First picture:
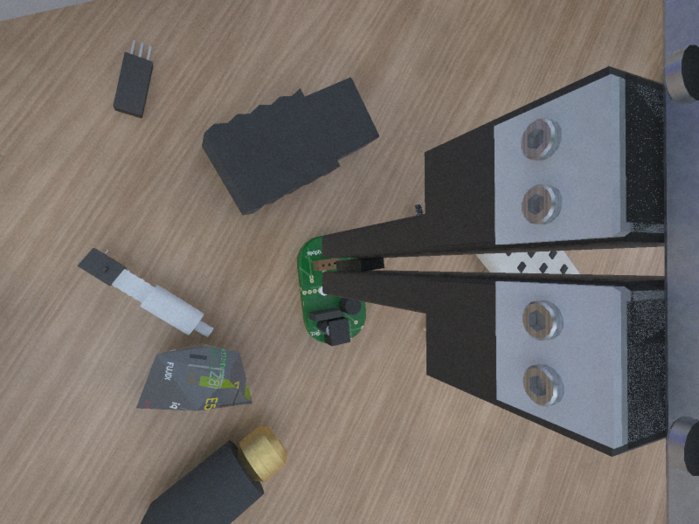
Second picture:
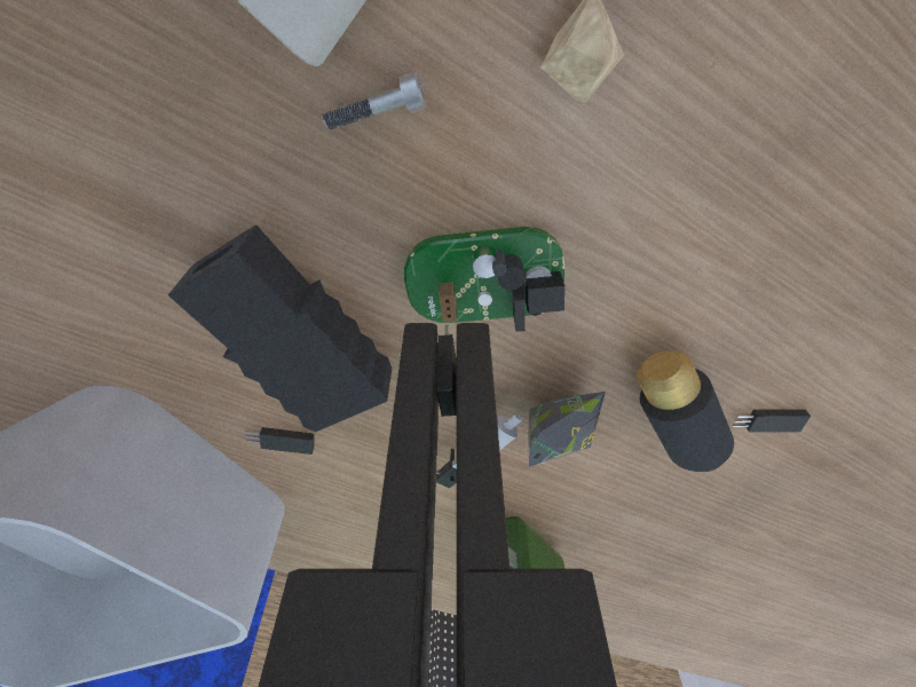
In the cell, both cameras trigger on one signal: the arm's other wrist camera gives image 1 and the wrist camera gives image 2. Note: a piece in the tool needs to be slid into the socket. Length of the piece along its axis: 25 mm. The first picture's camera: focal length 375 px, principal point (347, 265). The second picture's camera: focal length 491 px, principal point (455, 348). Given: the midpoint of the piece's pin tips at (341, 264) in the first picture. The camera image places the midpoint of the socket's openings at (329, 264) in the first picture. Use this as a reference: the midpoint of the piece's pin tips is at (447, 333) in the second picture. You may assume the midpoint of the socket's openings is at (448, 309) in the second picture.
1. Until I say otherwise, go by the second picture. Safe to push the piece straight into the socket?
Yes. It's lined up and straight, so guide it straight in.

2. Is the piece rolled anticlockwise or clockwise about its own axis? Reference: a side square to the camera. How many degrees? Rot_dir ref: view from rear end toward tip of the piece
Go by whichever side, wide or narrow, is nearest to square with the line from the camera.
7.8 deg anticlockwise

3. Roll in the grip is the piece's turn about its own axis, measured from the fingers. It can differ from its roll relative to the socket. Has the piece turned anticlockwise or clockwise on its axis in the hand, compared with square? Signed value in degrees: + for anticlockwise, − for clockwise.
6.4
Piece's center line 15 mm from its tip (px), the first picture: (358, 264)
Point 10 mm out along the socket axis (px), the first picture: (339, 264)
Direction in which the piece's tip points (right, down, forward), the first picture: [-0.40, 0.00, 0.92]
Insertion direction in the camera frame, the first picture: [-0.41, 0.00, 0.91]
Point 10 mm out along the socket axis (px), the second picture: (447, 330)
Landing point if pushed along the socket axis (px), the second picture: (448, 308)
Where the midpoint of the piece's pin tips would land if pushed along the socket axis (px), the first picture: (329, 264)
